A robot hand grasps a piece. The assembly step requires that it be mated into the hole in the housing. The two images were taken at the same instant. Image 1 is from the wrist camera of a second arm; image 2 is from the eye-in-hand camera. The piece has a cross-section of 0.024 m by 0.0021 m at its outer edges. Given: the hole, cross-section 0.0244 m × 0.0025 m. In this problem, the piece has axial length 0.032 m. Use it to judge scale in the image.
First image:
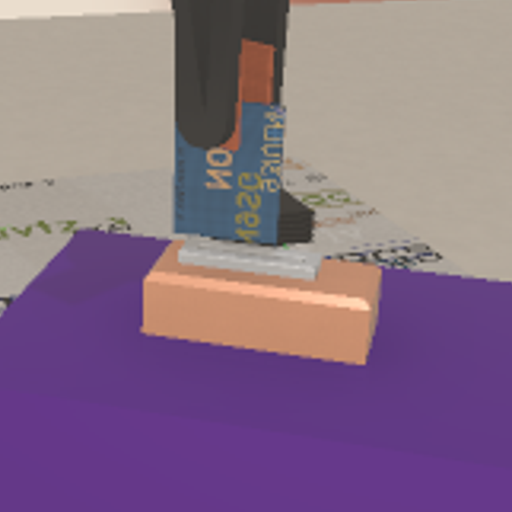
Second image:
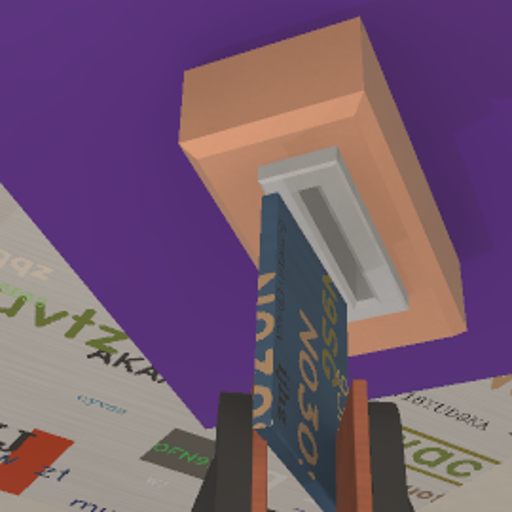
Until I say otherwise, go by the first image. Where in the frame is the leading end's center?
[224, 237]
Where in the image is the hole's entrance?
[250, 252]
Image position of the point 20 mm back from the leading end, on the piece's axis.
[228, 153]
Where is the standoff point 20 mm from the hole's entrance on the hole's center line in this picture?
[255, 169]
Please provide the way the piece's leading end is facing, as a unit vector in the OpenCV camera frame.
[-0.03, 0.92, 0.39]
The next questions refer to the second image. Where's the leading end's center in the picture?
[306, 252]
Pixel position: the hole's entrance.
[338, 251]
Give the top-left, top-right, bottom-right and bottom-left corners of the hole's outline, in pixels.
[297, 195], [316, 190], [374, 301], [357, 305]
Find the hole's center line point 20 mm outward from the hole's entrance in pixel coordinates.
[342, 379]
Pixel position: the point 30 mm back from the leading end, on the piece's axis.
[304, 462]
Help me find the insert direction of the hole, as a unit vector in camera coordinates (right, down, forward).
[0.06, -0.81, 0.59]
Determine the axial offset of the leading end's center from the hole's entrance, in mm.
3.8 mm
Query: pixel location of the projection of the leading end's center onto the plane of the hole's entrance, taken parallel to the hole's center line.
[306, 229]
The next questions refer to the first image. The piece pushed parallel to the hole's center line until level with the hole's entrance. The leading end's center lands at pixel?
[223, 252]
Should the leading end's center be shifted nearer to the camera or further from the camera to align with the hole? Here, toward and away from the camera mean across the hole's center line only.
further
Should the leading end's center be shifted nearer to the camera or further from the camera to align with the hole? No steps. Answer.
further
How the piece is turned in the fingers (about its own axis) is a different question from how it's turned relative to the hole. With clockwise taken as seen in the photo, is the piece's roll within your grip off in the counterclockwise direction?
Yes
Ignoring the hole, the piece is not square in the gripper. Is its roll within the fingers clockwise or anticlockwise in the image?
Anticlockwise
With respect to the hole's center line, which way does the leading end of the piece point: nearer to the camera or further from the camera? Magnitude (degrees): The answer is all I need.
further, 1.0°
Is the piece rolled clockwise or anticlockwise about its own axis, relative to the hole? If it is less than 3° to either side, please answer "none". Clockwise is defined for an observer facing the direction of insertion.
none
